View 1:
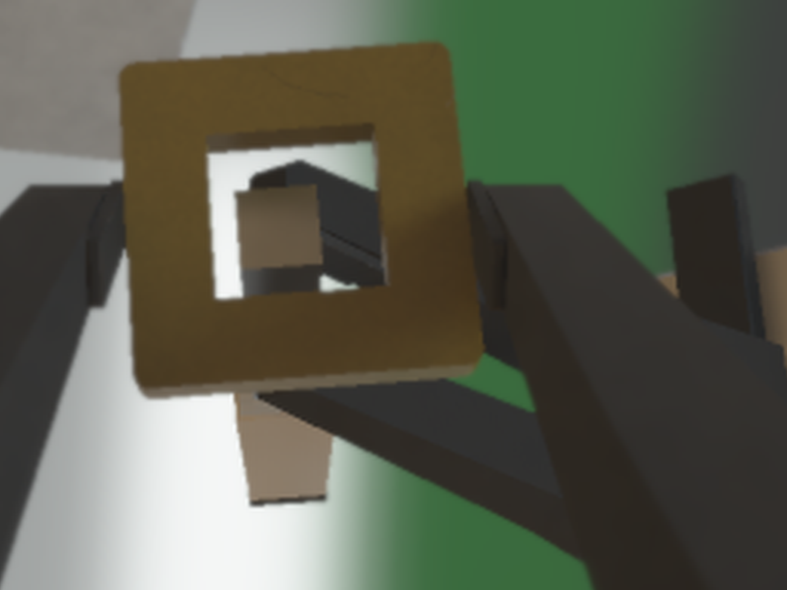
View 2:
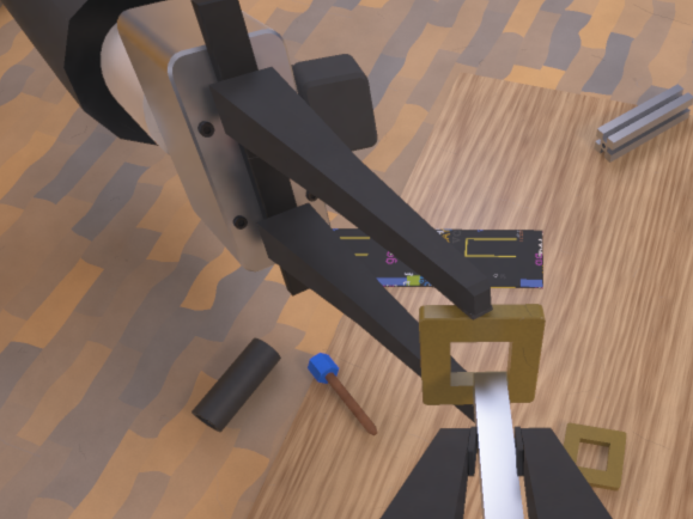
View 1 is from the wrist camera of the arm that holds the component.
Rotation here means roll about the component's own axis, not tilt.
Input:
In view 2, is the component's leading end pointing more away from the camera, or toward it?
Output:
Toward

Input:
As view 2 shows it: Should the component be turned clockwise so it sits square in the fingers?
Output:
No

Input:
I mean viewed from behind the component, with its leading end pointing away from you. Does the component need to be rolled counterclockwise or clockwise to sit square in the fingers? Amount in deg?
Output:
Clockwise, 4 deg

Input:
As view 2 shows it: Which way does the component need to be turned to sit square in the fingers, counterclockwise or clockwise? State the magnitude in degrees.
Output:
Counterclockwise, 4 deg

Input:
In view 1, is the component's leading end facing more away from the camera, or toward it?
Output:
Away
